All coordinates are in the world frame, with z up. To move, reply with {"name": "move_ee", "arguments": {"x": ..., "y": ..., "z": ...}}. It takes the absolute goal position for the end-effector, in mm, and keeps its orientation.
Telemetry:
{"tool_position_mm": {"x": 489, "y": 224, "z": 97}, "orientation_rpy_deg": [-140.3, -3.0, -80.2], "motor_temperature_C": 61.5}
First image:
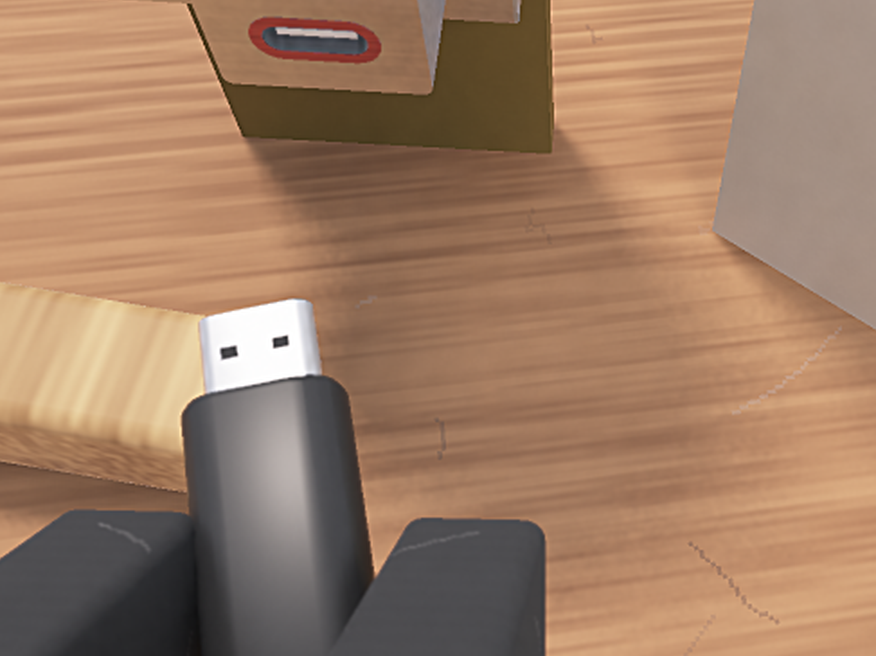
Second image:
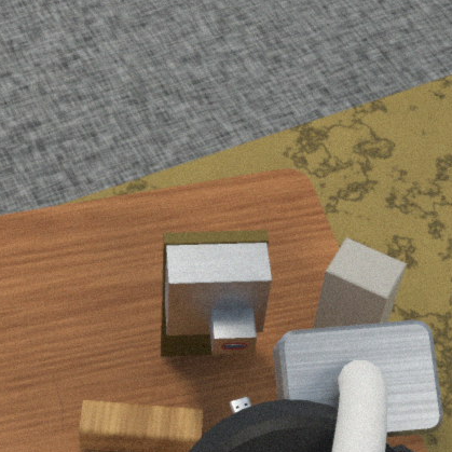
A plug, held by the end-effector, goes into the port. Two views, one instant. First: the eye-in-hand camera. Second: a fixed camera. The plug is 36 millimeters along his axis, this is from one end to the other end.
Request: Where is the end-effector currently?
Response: {"x": 489, "y": 224, "z": 97}
